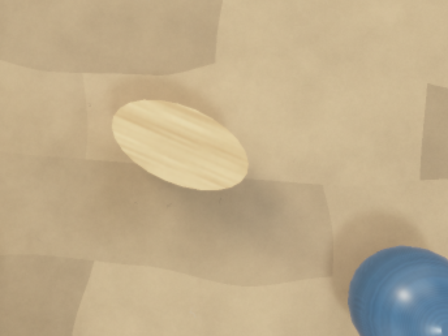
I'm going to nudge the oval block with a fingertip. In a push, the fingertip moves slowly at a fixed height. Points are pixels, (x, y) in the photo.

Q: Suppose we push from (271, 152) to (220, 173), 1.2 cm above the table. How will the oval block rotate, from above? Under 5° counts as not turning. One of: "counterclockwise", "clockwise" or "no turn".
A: clockwise
